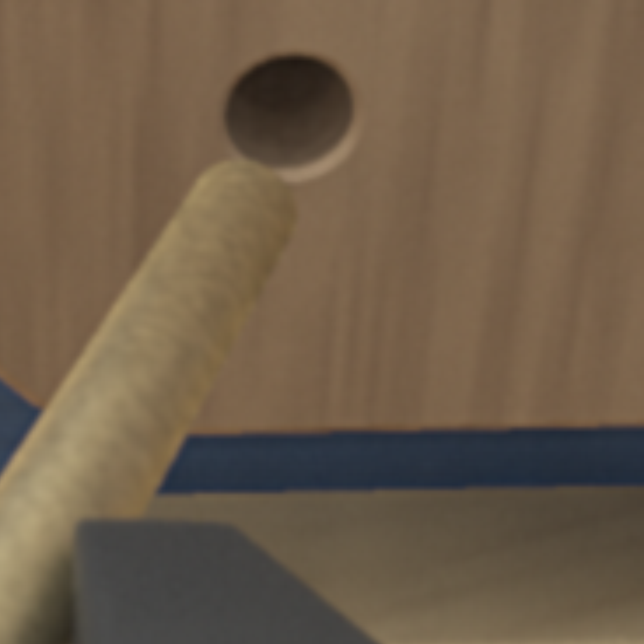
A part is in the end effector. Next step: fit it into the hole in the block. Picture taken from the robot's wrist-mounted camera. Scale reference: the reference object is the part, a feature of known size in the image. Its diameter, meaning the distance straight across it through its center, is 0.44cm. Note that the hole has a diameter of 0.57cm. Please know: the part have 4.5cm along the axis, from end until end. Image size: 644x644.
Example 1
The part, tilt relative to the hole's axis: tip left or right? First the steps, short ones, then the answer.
Tip at (244, 209)
20 mm back along its center line: (90, 466)
If it were straight, that would be at (315, 514)
The difference has a component of 203.7 px left
At about 30.93 px/mm, that's 203.7 / 30.93 = 6.6 mm
Its tail end leans asin(6.6 / 20) = 19° that way, so its tip points right
Answer: Right
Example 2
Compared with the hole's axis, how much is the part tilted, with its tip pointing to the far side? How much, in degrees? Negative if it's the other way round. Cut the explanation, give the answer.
9
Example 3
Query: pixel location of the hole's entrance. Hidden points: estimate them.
(290, 117)
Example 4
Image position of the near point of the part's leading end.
(233, 160)
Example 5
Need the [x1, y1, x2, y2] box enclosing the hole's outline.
[225, 58, 355, 174]
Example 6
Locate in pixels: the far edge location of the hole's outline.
(304, 172)
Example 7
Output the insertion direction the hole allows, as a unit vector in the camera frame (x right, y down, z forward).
[0.00, -0.50, 0.87]
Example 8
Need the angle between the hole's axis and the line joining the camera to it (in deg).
28°
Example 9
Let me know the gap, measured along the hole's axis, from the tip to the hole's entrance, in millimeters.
6.8 mm
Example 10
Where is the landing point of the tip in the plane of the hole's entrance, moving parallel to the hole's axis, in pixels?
(226, 133)
